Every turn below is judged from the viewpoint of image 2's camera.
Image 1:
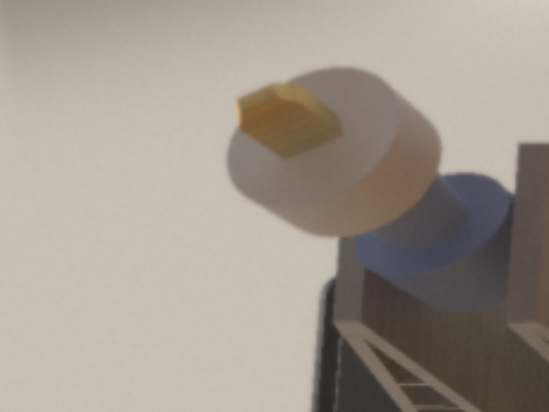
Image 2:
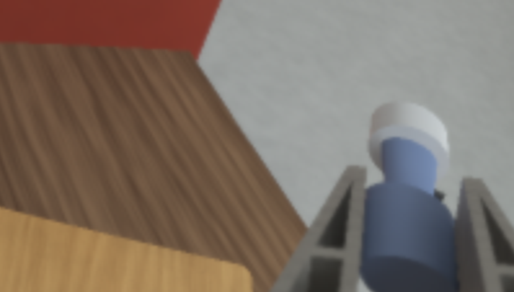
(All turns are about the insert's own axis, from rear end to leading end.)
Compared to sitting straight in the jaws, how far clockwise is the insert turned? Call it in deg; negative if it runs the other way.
20.0

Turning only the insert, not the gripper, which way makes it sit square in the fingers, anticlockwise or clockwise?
anticlockwise
